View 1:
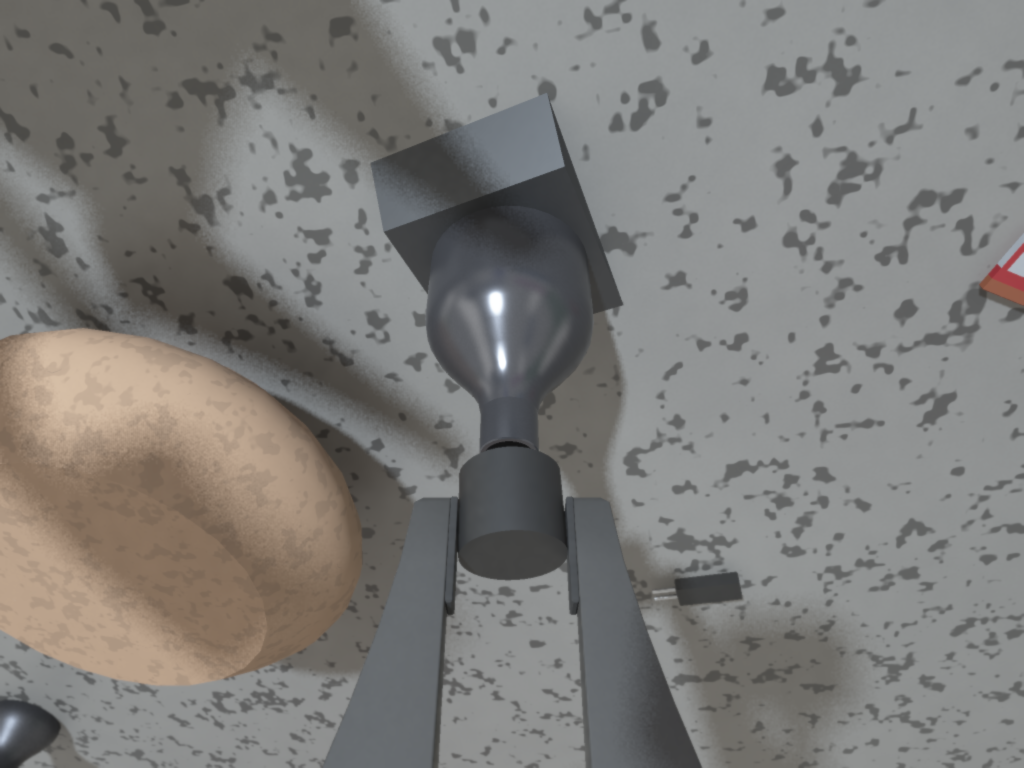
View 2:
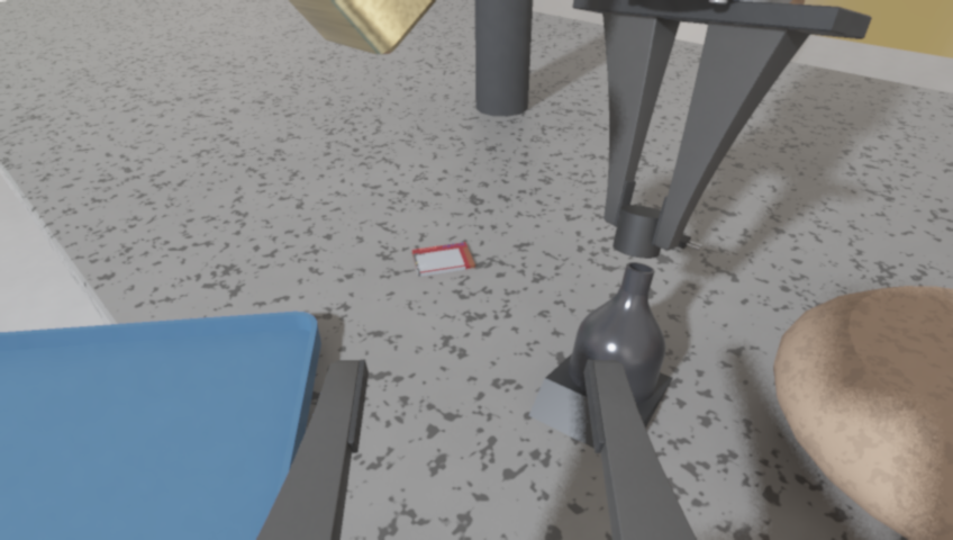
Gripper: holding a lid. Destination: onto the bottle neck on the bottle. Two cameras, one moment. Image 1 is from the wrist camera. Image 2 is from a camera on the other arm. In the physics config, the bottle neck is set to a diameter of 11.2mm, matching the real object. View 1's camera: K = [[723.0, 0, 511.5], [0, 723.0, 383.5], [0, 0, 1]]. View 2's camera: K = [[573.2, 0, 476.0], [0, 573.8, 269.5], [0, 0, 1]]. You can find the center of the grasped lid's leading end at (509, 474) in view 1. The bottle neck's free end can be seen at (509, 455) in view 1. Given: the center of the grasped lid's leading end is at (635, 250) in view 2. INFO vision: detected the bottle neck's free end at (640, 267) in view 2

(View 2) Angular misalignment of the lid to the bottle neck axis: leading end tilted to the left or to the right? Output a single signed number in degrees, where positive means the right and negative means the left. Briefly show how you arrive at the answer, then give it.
Leading end at (635, 250)
10 mm back along its center line: (641, 225)
If it were straight, that would be at (642, 225)
The difference has a component of 0.9 px to the left
At about 2.78 px/mm, that's 0.9 / 2.78 = 0.3 mm
Its back end leans asin(0.3 / 10) = 2° that way, so its leading end points to the right
=> +2
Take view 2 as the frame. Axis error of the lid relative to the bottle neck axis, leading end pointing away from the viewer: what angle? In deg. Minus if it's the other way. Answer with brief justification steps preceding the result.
If it were straight, the lid would be seen about 72° from end-on
It's seen about 73° from end-on
Its back end leans 73 - 72 = 1° away from the viewer, so its leading end points toward the viewer
=> -1
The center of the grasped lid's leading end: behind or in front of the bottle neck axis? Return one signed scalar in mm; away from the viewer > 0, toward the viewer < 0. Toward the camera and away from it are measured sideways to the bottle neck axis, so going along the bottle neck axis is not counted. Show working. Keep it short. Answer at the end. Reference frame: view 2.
View 2: leading end at (635, 250), bottle neck at (640, 267)
View 1: leading end at (509, 474), bottle neck at (509, 455)
Let g be the gap along the axis, d the offset away from view 2's camera, and s the offset to the right in view 2
s ≈ -3.4 mm
In view 2 it looks 5.8 mm out along the axis: 0.94 g + 0.33 d = 5.8
In view 1 it looks 0.1 mm across the axis (right is positive): 0.6 d - 0.8 s = 0.1
Solving: g = 7.7 mm, d = -4.4 mm
=> -4.4
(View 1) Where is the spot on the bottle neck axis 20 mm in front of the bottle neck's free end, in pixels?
(508, 554)
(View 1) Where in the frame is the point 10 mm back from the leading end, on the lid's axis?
(511, 526)
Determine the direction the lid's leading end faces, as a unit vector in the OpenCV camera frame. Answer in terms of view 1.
[-0.04, -0.77, 0.64]
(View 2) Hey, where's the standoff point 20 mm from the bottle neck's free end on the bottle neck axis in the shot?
(653, 218)
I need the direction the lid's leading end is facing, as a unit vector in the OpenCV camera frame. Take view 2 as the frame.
[-0.11, 0.93, 0.36]
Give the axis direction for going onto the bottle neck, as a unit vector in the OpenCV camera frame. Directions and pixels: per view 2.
[-0.14, 0.91, 0.39]
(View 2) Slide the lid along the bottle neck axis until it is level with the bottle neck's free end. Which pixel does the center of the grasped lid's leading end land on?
(630, 269)
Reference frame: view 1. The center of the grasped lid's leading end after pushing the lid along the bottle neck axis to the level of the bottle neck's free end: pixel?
(509, 438)
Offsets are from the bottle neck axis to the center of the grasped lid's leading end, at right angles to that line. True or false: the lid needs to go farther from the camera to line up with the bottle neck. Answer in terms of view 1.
True
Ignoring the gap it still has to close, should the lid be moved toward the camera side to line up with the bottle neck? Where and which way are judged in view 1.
No
